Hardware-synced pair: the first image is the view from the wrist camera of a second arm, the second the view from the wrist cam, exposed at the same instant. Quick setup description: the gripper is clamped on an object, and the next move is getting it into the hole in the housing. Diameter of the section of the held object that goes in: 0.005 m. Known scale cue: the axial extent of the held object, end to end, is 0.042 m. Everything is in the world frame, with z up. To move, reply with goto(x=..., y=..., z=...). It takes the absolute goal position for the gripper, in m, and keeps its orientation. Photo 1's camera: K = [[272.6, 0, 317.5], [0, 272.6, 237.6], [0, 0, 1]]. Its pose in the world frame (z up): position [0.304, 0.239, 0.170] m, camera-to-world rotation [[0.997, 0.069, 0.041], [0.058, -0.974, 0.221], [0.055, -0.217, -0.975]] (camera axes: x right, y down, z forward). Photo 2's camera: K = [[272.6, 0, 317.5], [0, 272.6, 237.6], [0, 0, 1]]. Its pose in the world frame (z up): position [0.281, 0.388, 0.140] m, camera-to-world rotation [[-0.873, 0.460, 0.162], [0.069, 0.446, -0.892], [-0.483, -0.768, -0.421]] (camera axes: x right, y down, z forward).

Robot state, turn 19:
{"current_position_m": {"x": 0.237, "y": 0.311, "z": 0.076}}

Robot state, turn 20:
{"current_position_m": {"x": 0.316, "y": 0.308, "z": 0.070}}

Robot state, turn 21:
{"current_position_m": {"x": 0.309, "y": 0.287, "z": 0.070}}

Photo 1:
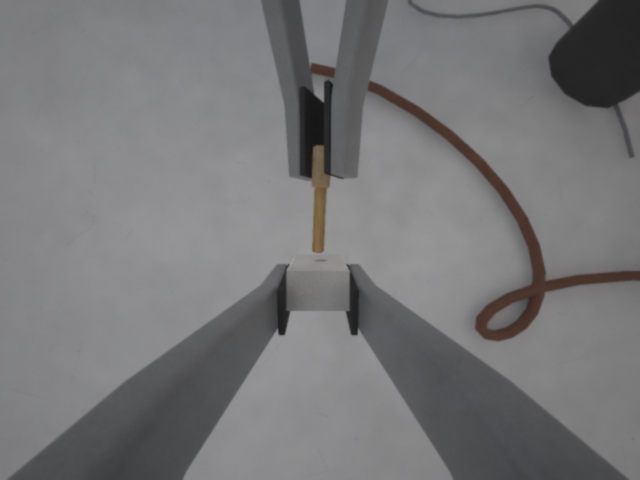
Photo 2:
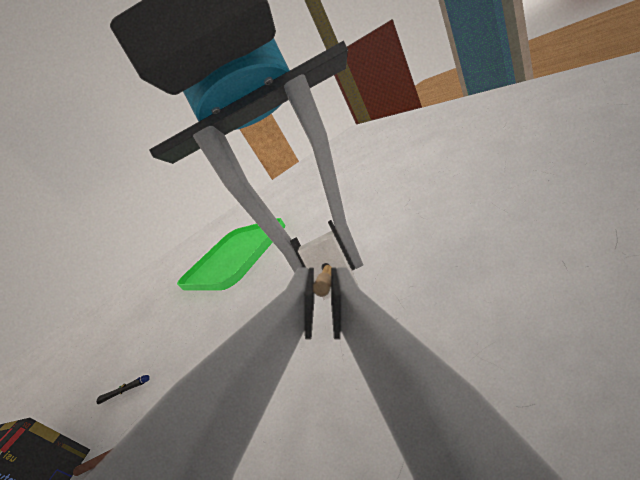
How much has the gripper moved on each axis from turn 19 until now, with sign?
{"x": 0.072, "y": -0.024, "z": -0.006}
